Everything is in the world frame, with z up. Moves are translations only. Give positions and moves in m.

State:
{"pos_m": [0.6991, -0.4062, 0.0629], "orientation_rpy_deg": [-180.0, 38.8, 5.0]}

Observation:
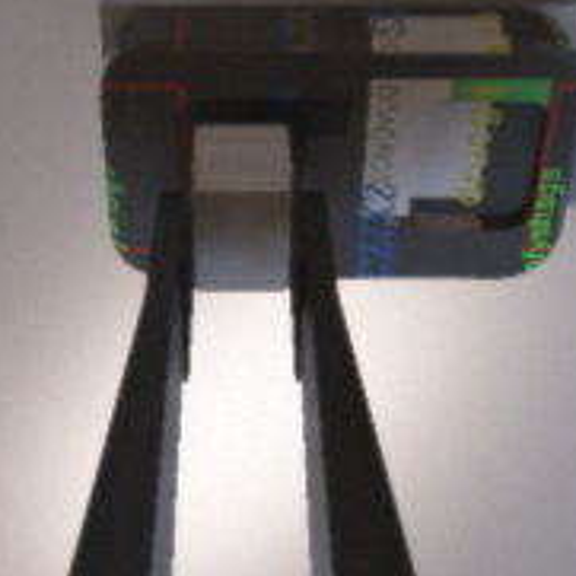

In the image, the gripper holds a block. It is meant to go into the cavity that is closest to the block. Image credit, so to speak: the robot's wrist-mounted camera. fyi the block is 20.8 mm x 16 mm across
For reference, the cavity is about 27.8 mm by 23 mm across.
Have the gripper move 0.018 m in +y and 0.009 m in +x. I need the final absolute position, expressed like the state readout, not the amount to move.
[0.7081, -0.3882, 0.0629]

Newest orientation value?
[-180.0, 38.8, 5.0]
